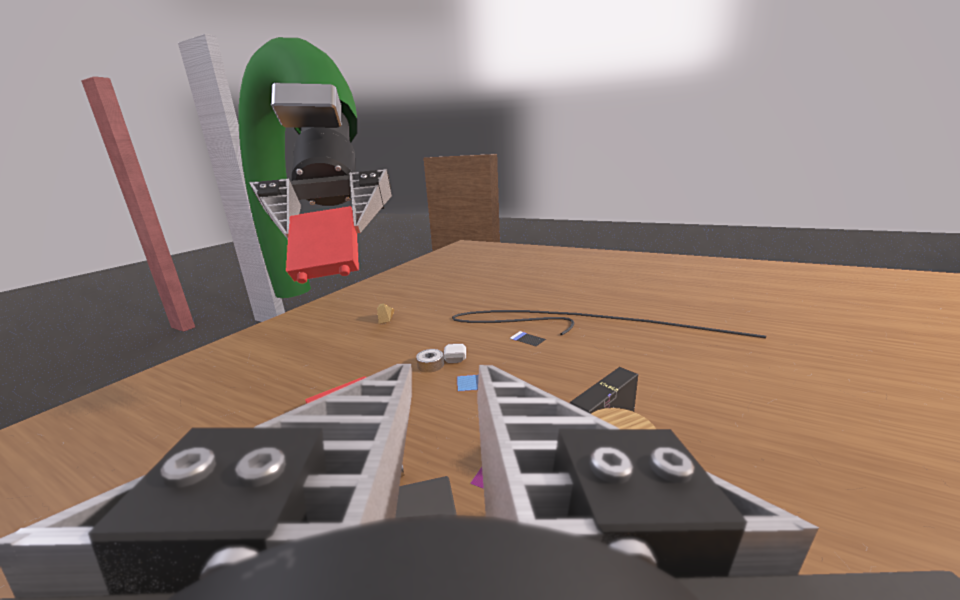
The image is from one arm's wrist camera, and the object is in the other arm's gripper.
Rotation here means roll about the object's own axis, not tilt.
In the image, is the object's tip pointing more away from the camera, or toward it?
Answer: Toward
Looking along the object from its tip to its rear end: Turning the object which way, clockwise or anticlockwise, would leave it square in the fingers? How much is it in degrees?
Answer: 3.8° clockwise
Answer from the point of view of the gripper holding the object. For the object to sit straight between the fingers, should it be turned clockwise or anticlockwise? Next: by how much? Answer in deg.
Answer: 3.8° anticlockwise
